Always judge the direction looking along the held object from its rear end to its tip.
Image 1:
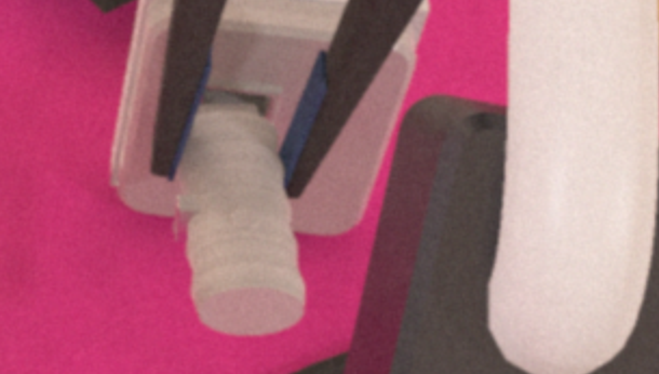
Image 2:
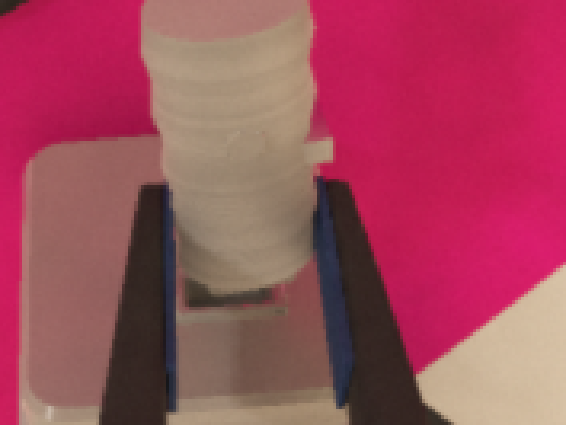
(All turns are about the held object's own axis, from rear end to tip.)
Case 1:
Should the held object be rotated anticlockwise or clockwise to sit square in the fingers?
Clockwise

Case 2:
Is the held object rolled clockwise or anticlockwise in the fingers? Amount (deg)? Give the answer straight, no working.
Anticlockwise, 8°
